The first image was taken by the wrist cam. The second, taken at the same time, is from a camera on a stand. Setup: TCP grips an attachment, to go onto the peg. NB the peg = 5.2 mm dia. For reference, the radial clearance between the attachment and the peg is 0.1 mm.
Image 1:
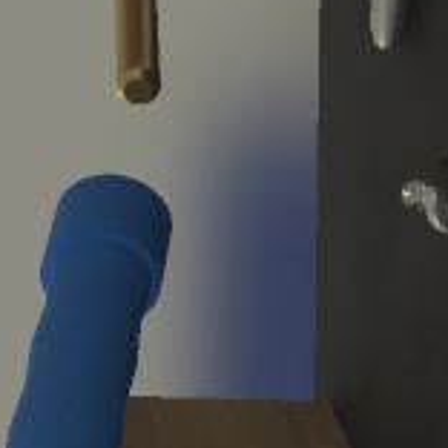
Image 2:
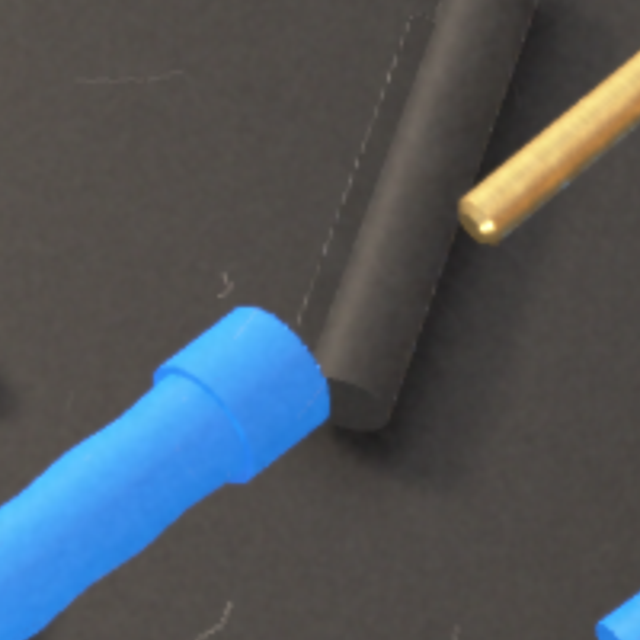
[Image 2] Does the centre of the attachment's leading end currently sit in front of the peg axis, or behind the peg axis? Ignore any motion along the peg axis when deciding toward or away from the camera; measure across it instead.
In front

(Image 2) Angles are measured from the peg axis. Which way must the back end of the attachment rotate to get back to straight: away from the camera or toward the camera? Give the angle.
Away from the camera, 9°

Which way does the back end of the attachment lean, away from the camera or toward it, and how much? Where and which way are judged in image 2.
Toward the camera, 9 degrees.
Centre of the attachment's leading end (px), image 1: (113, 221)
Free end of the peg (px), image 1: (138, 91)
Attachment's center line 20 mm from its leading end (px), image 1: (85, 345)
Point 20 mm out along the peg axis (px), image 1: (142, 203)
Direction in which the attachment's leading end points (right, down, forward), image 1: [0.19, -0.73, 0.65]
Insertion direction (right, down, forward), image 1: [0.04, -0.77, 0.63]
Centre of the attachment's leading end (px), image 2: (281, 363)
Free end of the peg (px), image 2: (471, 227)
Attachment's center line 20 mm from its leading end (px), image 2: (117, 491)
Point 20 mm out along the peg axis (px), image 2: (310, 361)
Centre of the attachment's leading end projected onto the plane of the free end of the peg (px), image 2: (469, 208)
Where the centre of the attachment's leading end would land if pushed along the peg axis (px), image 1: (111, 91)
